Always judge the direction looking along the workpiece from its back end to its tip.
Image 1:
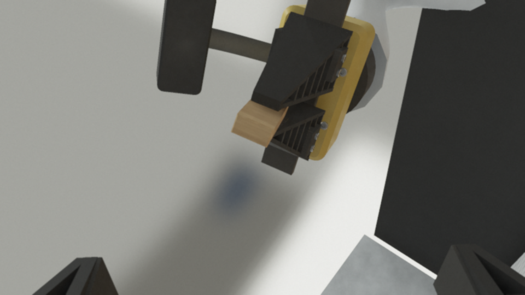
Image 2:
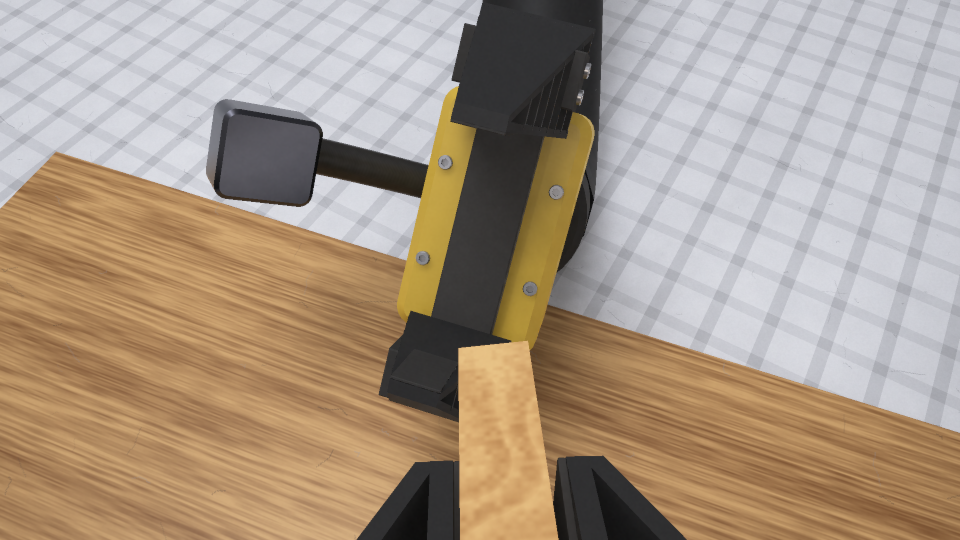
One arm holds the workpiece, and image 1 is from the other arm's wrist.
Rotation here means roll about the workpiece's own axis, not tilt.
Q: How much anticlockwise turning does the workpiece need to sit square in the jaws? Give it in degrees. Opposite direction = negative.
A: -5
